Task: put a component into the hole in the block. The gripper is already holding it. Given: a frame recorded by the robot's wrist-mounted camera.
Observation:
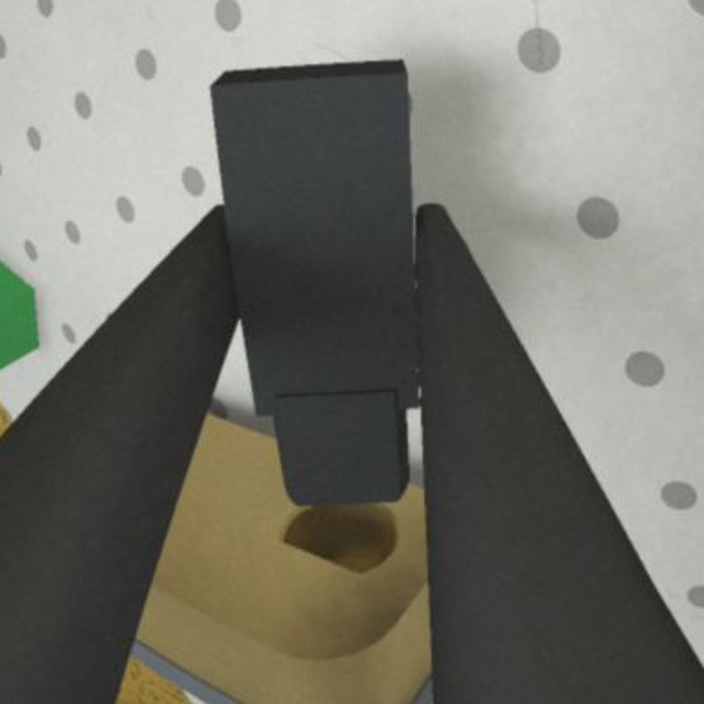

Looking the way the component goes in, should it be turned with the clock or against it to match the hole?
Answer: With it
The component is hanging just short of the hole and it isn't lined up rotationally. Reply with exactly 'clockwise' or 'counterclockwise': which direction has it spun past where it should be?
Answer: counterclockwise
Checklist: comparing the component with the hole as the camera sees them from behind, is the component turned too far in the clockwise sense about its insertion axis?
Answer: No
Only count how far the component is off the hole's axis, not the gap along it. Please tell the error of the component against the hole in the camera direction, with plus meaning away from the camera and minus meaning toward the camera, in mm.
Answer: -5.8 mm
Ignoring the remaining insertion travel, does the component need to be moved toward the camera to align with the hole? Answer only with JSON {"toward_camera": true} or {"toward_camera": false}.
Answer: {"toward_camera": false}
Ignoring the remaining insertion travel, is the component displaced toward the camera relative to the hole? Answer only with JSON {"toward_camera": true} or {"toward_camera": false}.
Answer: {"toward_camera": true}
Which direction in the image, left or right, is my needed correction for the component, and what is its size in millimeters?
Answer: Left, 2.2 mm
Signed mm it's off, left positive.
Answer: -2.2 mm
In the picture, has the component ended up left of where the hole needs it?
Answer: No
